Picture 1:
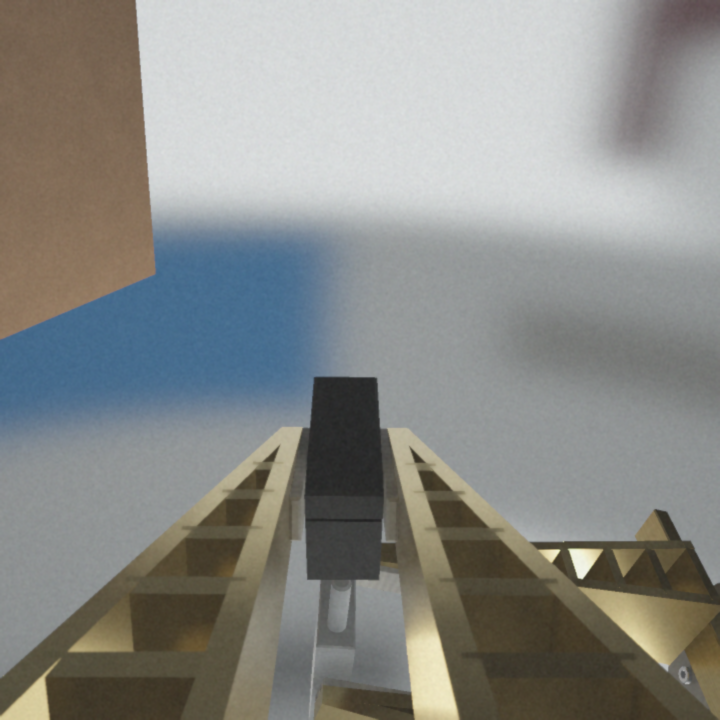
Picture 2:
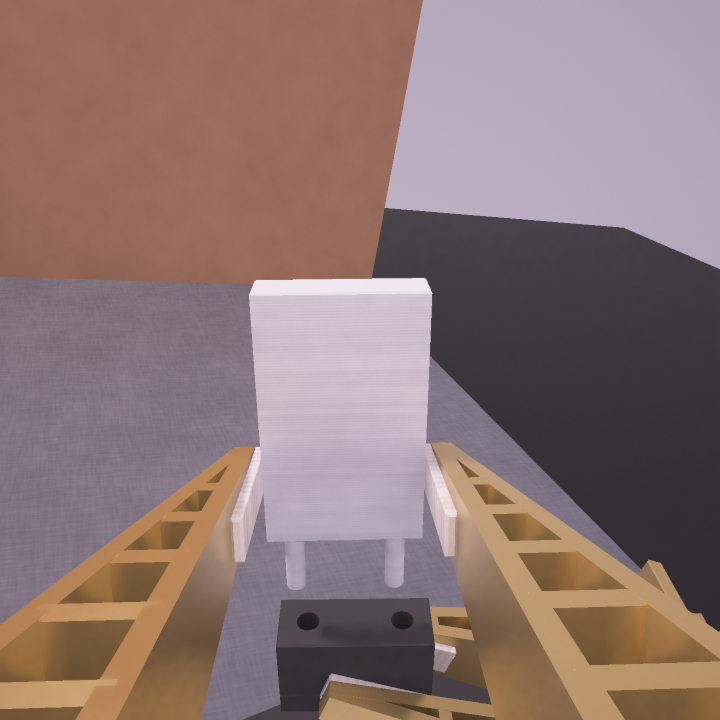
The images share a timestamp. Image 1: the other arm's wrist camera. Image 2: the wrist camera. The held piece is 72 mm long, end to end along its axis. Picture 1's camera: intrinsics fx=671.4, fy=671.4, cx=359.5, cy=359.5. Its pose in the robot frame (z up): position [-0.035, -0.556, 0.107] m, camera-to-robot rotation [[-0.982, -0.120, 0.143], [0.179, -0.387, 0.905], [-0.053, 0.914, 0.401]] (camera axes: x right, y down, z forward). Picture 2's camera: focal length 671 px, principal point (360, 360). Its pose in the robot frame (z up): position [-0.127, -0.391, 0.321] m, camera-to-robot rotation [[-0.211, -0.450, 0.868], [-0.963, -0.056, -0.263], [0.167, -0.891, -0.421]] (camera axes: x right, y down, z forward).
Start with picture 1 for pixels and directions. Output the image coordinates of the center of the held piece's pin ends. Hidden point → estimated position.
(343, 541)

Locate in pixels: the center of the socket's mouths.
(344, 512)

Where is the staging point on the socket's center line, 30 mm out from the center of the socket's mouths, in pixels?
(343, 599)

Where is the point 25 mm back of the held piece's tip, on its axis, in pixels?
(335, 608)

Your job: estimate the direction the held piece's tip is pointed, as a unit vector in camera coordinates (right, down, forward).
[0.09, -0.83, -0.55]

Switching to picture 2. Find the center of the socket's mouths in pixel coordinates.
(355, 620)

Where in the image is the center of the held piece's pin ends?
(345, 584)

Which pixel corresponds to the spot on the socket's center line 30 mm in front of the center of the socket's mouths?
(354, 524)

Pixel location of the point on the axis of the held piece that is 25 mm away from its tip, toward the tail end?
(344, 494)

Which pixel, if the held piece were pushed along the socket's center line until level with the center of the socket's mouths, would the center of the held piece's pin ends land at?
(346, 620)

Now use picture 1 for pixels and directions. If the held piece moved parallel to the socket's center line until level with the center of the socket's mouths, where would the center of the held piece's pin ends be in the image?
(343, 504)

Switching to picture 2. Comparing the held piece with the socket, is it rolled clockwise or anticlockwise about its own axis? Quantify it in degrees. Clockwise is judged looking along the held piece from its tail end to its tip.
Anticlockwise, 1 deg

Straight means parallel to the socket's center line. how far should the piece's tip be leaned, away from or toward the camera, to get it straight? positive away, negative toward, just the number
+4°
